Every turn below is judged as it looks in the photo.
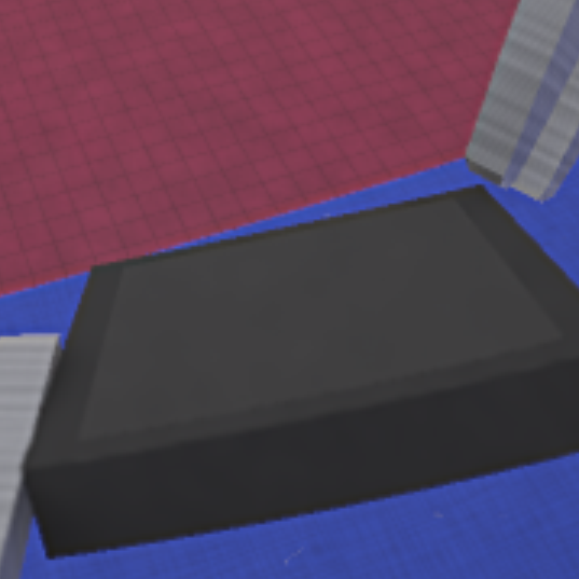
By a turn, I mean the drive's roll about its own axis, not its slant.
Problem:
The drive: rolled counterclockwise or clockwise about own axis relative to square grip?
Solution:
Counterclockwise
